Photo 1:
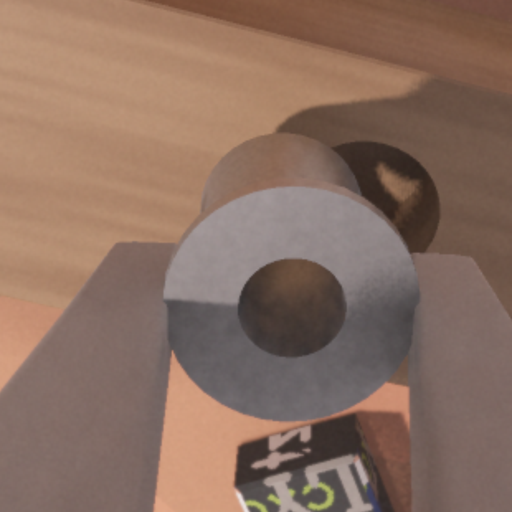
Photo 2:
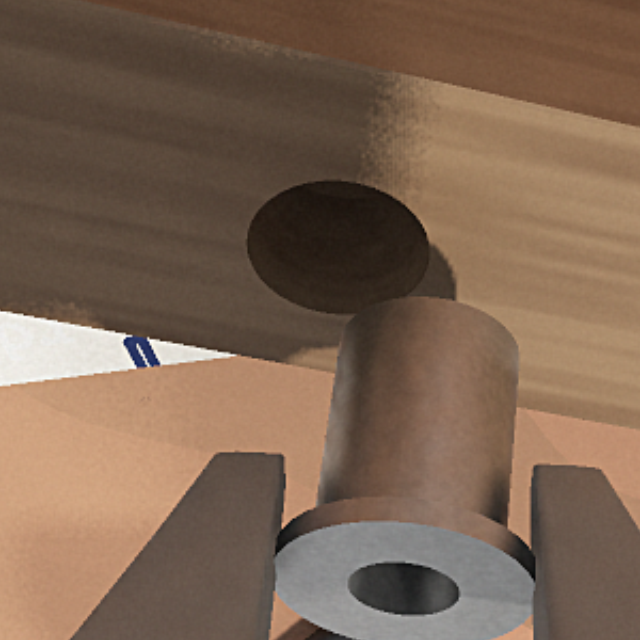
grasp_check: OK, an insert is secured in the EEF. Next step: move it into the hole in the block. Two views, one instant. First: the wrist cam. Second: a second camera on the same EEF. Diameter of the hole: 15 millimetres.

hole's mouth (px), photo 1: [362, 212]
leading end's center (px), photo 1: [281, 210]
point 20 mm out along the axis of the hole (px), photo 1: [368, 316]
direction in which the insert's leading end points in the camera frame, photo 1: [-0.07, -0.40, 0.91]
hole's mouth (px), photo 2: [338, 250]
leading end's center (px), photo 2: [429, 354]
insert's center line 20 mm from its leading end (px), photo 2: [405, 570]
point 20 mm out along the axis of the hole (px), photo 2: [322, 440]
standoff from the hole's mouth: 7.7 mm
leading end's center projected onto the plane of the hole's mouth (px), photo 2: [431, 286]
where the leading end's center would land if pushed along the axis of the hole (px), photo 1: [283, 175]

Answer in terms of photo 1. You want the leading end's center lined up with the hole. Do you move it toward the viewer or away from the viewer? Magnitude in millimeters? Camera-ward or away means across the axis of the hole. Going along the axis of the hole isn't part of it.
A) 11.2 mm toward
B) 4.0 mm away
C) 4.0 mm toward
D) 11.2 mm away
B

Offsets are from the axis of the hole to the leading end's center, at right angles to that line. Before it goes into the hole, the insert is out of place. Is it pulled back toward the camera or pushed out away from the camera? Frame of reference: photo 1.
Pulled back

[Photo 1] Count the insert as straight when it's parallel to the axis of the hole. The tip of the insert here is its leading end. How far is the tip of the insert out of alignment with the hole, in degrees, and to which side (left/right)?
4 degrees, left

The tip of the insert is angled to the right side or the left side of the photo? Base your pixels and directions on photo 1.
It is angled to the left side.

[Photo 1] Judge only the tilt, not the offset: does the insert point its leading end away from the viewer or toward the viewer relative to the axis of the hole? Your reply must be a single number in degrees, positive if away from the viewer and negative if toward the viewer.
+6

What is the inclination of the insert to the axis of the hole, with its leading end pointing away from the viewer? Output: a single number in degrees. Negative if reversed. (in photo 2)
-6

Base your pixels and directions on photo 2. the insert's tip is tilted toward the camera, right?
yes

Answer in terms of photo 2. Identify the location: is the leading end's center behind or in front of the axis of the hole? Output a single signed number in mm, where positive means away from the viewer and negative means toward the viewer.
+3.4

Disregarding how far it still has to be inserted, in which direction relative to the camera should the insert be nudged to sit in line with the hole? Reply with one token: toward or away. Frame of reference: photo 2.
toward
